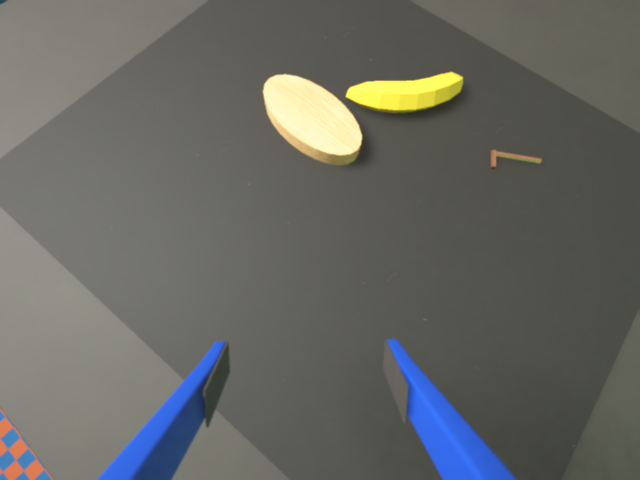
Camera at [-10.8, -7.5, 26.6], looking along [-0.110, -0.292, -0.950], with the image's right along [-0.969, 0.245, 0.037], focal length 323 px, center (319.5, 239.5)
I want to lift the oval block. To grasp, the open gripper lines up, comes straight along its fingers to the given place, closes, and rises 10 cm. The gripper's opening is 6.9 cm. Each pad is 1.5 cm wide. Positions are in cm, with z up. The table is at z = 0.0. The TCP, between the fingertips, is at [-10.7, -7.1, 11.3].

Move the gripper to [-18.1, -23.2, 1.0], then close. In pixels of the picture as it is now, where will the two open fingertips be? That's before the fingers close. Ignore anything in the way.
[306, 150] and [381, 151]

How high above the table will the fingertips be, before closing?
1.0 cm

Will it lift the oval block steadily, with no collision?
No.
